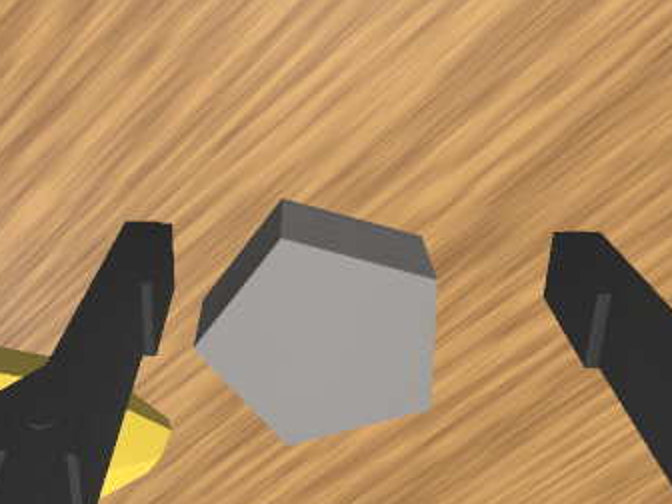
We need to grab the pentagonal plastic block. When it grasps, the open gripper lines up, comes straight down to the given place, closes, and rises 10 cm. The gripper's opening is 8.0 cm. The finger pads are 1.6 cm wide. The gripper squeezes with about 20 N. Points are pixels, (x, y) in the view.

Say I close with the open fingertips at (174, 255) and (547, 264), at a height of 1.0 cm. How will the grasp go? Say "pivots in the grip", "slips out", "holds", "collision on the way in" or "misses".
holds
